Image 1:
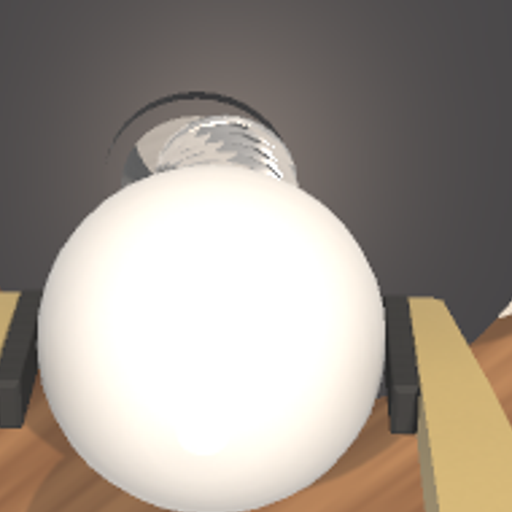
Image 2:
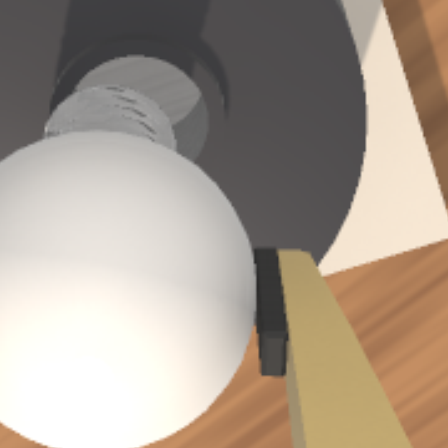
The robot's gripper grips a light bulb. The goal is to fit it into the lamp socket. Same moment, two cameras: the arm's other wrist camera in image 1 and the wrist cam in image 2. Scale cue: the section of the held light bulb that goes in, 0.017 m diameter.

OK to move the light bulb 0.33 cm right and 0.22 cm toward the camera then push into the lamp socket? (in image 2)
Yes. It's already straight, so go ahead.
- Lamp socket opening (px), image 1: (197, 187)
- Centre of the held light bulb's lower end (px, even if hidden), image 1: (226, 179)
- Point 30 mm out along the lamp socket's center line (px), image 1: (182, 310)
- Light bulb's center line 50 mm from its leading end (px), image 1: (205, 411)
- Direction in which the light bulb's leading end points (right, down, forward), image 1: [0.03, -0.44, 0.90]
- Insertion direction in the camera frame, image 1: [0.03, -0.44, 0.90]
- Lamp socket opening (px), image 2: (136, 122)
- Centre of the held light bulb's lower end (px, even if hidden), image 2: (109, 143)
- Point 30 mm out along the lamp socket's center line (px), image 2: (131, 233)
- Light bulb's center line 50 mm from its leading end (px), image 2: (90, 358)
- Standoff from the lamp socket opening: 0.20 cm
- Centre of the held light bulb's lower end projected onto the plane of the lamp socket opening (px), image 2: (109, 137)
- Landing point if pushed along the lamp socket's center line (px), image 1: (226, 172)
